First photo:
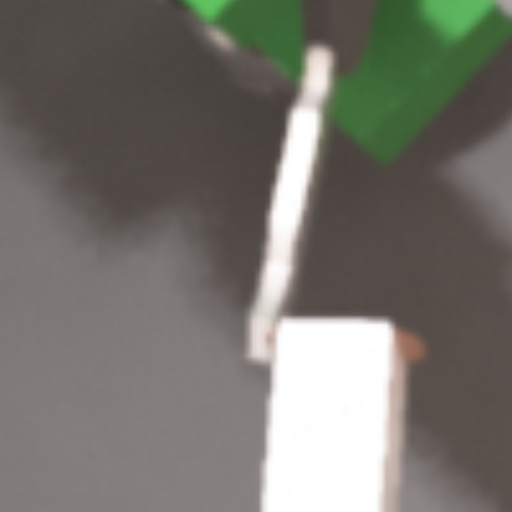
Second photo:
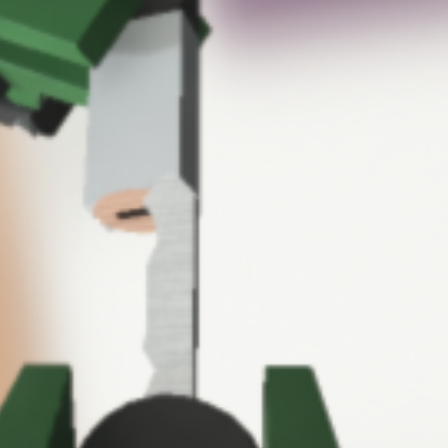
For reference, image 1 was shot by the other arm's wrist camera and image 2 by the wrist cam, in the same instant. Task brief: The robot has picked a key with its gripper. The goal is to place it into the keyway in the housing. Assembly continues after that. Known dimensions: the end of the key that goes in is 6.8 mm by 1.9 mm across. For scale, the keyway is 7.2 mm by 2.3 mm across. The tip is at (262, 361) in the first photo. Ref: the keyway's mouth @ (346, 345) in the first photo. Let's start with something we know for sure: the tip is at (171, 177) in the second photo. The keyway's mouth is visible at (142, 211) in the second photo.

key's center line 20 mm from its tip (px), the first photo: (307, 139)
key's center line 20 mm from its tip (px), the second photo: (168, 336)
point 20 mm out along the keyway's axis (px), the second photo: (138, 356)
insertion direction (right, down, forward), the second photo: [0.00, -0.94, 0.34]
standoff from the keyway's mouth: 0 mm
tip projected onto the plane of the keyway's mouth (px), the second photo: (171, 175)
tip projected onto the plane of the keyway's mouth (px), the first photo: (262, 365)
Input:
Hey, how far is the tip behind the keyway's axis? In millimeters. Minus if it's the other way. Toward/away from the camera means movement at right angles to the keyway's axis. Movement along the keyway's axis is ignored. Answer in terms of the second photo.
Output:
-10
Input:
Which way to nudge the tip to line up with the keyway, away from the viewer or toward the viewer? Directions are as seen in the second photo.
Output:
away
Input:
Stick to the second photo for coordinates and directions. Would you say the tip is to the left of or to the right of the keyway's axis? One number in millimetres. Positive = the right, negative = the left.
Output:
4
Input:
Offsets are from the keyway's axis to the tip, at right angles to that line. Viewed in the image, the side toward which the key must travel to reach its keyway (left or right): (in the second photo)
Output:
Left
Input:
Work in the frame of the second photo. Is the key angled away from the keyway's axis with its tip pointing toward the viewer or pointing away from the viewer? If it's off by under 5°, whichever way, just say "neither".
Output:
toward
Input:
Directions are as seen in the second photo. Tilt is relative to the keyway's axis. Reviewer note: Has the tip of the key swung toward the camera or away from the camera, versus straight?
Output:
The tip has swung 7.7° toward the camera.
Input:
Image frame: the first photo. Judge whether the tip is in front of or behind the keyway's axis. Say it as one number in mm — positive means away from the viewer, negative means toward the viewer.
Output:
8
